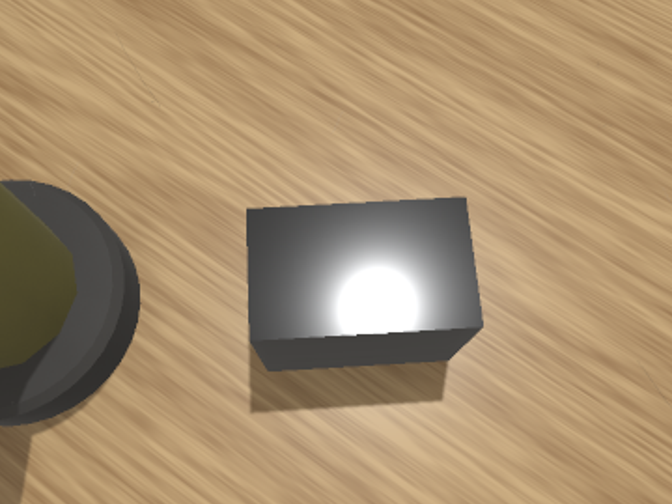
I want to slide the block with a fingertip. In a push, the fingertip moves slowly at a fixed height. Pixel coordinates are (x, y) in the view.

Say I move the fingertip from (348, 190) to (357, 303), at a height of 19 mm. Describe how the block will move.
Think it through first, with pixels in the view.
In the view, it goes mostly down.
The center of mass is at (357, 292). Projected to the push's height, it's at (356, 297).
The push's line passes through the center of mass.
Pushing down, through the center of mass, slides it with almost no turn.
Answer: It slides along with almost no turn.
